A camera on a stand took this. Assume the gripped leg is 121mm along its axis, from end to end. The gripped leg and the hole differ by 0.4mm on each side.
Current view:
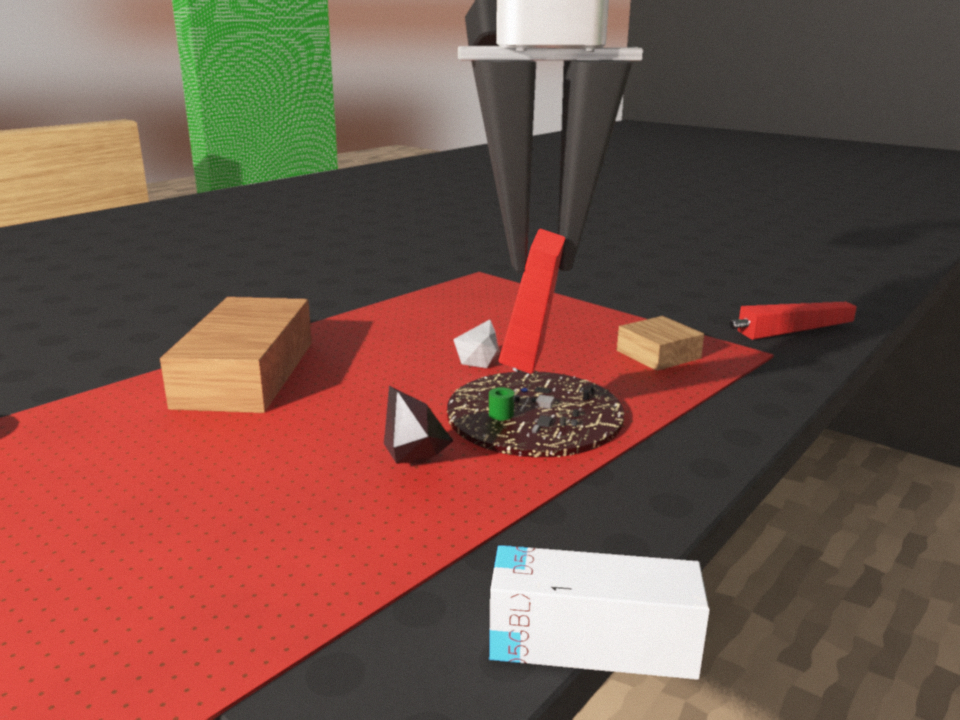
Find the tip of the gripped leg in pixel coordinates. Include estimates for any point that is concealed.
(518, 367)
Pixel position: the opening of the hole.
(501, 392)
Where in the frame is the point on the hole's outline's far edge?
(501, 390)
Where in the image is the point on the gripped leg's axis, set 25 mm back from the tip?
(523, 345)
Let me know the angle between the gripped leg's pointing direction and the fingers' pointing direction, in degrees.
33°
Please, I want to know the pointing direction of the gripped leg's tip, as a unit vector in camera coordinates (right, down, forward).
[-0.10, 0.55, 0.83]
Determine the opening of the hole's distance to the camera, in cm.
53.6 cm
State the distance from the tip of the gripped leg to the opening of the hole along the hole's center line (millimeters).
19.8 mm
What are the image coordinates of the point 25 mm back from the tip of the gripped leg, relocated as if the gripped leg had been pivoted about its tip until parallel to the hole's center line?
(519, 331)
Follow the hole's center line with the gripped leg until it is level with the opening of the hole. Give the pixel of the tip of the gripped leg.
(517, 394)
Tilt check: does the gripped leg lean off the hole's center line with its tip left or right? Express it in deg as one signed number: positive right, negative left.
-6
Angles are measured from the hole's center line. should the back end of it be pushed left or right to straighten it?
left
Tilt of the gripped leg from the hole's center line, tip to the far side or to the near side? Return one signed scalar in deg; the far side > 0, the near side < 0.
33
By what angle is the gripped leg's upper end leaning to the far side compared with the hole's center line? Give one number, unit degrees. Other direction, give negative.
-33
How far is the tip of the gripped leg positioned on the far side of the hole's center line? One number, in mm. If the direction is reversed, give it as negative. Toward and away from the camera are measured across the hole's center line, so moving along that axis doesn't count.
-1.9
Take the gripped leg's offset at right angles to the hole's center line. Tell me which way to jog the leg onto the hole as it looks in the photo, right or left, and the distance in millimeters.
Left, 10.4 millimeters
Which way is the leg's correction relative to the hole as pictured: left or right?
Left
